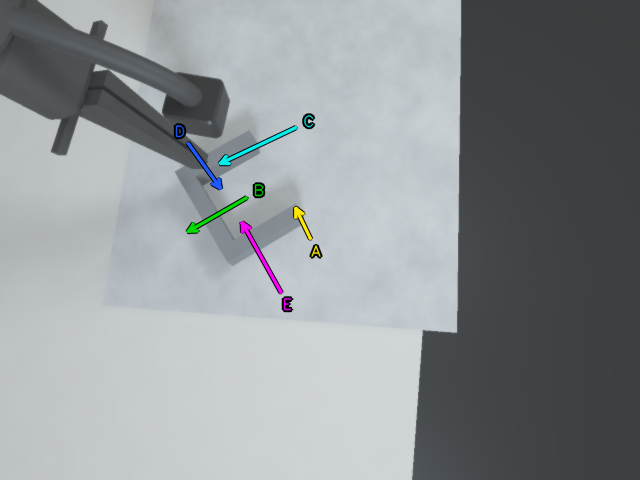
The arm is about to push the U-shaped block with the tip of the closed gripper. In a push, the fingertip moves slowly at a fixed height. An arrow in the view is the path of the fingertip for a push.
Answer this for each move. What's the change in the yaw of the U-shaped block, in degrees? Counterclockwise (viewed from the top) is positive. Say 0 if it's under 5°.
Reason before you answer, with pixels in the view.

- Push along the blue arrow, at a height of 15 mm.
Center of mass: [231, 203]
Path: [188, 143] to [220, 187]
The line of the push goes through the center of mass.
That leaves almost no lever to turn it.
Answer: 0
